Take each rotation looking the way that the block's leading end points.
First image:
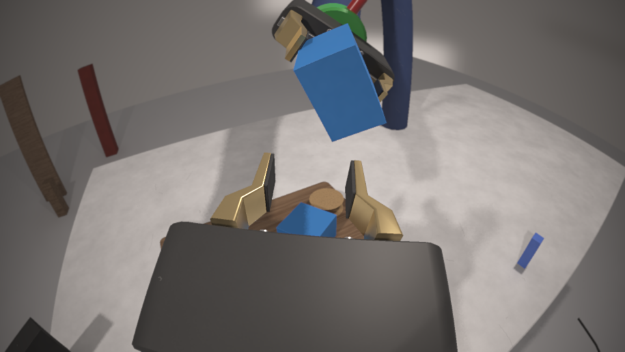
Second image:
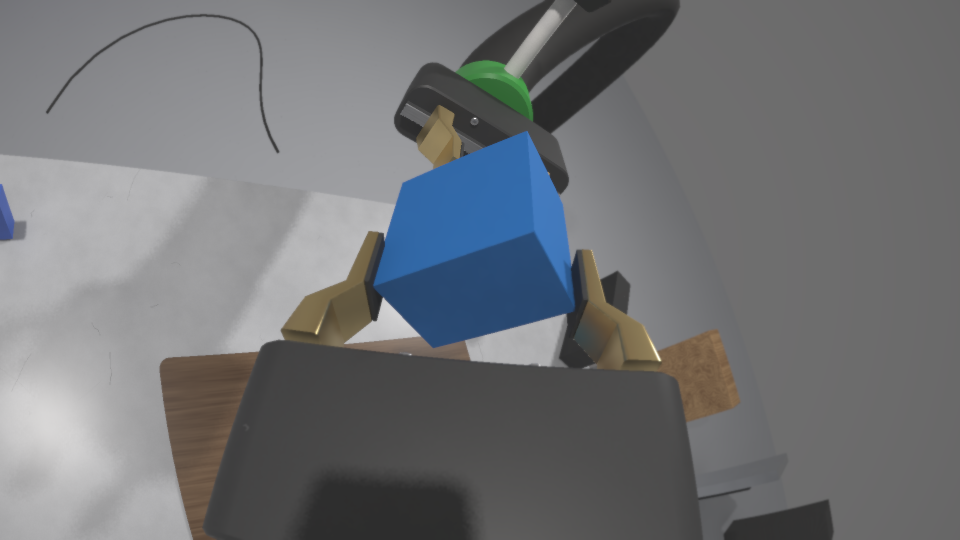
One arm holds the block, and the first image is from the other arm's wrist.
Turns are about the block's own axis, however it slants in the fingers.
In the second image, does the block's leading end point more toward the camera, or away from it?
away
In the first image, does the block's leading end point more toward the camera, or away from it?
toward
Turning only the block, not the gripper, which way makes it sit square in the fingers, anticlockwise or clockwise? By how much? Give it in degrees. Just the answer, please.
clockwise, 31°
